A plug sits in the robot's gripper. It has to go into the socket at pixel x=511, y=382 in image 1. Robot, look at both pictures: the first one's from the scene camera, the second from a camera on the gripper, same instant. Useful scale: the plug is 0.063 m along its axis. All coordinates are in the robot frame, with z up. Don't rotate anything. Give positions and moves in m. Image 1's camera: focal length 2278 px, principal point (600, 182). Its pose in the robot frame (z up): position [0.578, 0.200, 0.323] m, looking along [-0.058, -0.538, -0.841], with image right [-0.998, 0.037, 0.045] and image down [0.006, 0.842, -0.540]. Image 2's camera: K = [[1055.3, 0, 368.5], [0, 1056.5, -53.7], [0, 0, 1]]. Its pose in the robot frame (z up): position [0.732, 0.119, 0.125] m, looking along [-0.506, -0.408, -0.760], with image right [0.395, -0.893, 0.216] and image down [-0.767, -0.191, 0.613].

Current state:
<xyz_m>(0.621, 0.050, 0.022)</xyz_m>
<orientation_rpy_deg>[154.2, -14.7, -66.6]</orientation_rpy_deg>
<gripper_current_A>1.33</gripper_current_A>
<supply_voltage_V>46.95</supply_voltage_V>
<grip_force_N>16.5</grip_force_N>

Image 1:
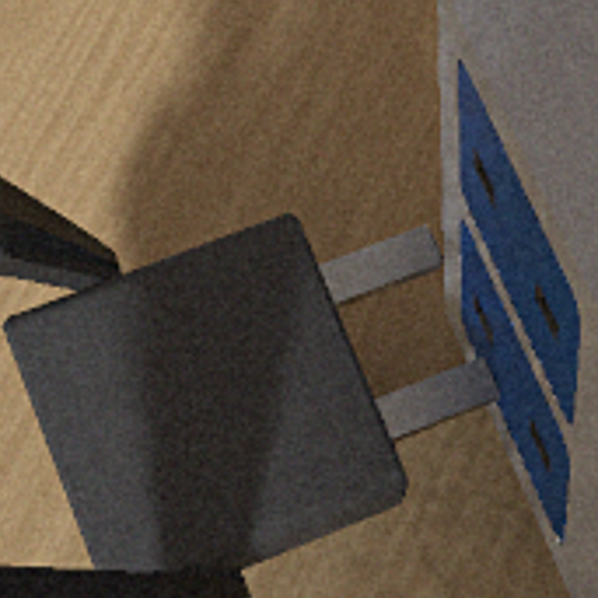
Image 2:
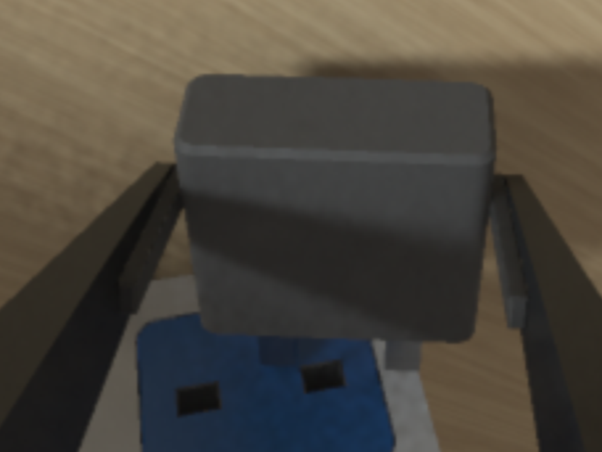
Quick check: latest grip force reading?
16.5 N
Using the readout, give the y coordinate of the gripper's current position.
0.050
